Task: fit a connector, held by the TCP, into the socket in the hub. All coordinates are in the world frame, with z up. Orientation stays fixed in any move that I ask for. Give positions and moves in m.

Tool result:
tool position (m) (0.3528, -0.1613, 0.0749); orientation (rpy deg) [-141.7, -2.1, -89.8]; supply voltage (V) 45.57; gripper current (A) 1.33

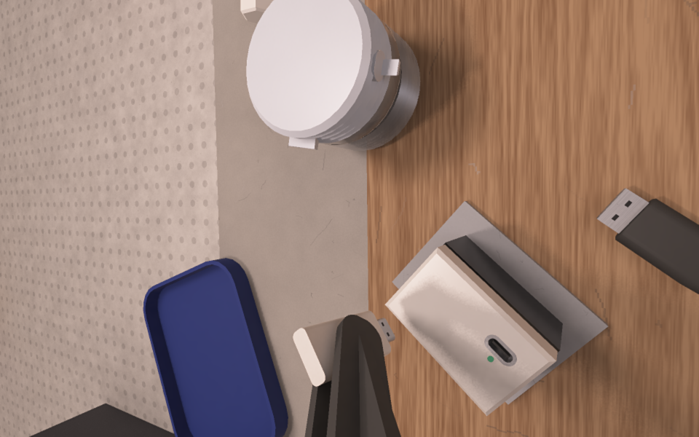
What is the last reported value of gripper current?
1.33 A
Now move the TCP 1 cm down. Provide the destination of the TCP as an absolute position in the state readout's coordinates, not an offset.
(0.3528, -0.1613, 0.0649)
